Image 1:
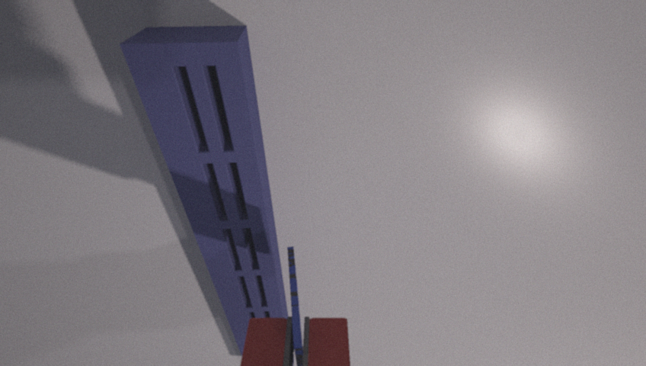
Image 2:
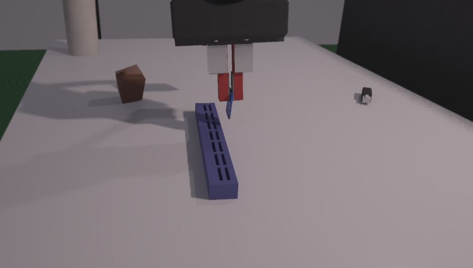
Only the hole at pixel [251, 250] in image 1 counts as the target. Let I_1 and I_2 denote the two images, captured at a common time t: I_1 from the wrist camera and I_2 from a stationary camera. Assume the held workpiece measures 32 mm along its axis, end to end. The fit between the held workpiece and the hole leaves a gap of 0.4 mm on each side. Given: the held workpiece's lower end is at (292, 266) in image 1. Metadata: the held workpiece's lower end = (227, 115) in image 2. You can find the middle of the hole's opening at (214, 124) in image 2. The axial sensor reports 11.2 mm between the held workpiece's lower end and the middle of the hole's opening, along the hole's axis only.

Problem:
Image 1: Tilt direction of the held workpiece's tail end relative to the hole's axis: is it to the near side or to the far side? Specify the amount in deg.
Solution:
1.8° to the far side
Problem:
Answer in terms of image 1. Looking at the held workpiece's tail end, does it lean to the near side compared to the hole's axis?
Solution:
no
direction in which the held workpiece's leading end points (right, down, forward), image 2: [-0.13, 0.88, 0.45]
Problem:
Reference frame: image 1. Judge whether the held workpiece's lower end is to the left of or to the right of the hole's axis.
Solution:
right
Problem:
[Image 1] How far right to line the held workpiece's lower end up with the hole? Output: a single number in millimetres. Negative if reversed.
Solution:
-15.7
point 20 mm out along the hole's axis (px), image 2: (215, 109)
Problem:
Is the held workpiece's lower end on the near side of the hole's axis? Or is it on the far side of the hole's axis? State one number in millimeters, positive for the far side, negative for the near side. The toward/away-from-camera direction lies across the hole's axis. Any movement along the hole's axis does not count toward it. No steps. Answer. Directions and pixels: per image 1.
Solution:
-6.1
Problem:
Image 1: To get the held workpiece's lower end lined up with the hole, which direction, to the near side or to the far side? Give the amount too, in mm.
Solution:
6.1 mm to the far side
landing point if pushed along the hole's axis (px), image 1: (293, 242)
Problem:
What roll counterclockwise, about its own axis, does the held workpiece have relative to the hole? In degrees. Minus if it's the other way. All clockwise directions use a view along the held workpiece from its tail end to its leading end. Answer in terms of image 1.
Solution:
0.0
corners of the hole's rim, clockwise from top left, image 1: (242, 228), (250, 228), (259, 269), (252, 270)
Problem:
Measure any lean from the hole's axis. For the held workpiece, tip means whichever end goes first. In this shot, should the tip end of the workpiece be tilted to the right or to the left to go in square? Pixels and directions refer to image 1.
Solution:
It should be tilted to the right.
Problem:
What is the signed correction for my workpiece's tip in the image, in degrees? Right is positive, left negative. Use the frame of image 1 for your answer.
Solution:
5.0°
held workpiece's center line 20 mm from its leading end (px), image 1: (297, 322)
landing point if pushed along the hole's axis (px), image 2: (227, 123)
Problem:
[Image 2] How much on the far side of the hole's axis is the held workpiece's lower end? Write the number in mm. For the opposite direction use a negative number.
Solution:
5.7
